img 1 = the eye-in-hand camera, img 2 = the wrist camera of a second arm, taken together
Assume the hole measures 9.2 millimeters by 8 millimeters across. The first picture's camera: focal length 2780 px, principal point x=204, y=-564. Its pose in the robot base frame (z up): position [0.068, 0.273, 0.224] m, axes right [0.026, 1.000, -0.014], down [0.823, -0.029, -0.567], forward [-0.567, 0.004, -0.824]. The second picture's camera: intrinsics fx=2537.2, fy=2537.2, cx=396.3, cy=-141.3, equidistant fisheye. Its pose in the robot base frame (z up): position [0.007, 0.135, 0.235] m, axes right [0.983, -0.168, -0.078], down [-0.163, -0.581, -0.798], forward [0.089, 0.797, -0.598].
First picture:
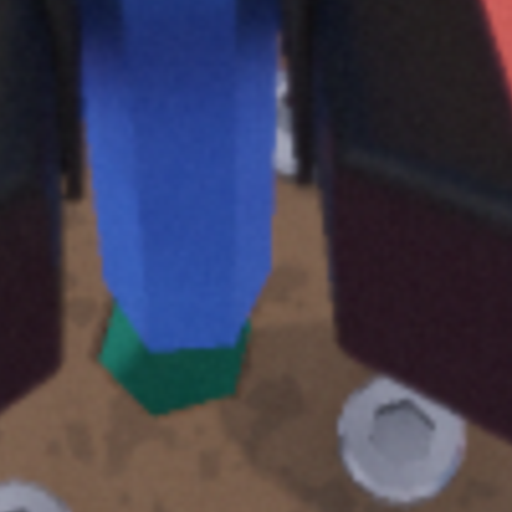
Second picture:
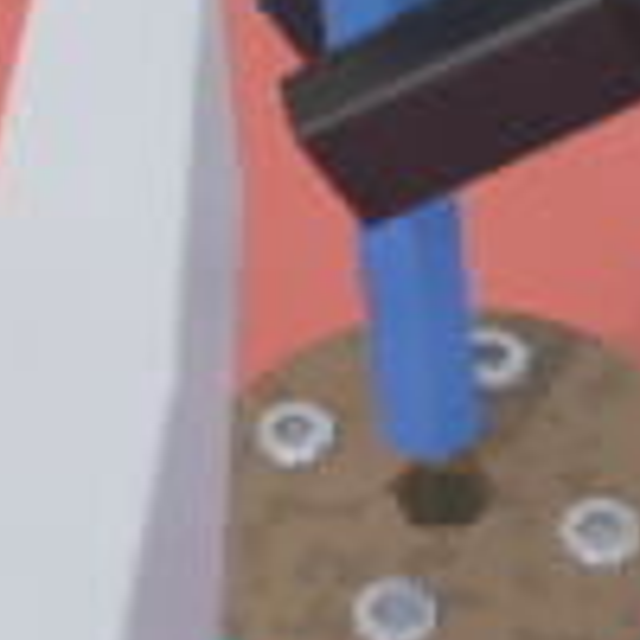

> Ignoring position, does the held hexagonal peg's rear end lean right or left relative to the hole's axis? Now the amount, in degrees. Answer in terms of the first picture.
0°
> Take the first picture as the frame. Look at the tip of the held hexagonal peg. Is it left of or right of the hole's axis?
right
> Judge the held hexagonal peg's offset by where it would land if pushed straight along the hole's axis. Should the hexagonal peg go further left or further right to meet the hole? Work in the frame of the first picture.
left
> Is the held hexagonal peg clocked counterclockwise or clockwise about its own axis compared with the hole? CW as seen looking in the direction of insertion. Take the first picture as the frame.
clockwise
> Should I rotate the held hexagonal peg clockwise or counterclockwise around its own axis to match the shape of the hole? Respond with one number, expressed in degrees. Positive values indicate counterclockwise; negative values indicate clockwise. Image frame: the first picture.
12
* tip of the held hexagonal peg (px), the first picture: x=187, y=275
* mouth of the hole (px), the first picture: x=174, y=334
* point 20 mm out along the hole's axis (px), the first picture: x=165, y=213
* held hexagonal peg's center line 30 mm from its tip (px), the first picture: x=179, y=59
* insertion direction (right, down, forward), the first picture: [0.01, 0.57, 0.82]
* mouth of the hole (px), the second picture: x=444, y=488
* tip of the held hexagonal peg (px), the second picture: x=428, y=420
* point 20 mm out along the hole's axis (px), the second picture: x=428, y=330
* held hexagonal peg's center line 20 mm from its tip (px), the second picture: x=409, y=251
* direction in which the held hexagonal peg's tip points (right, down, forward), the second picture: [0.08, 0.80, 0.59]
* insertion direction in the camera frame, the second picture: [0.08, 0.80, 0.60]
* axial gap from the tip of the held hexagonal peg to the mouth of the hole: 8 mm
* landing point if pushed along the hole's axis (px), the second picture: x=435, y=482
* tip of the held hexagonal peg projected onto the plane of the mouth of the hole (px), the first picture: x=189, y=321
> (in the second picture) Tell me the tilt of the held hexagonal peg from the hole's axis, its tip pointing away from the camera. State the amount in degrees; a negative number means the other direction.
0
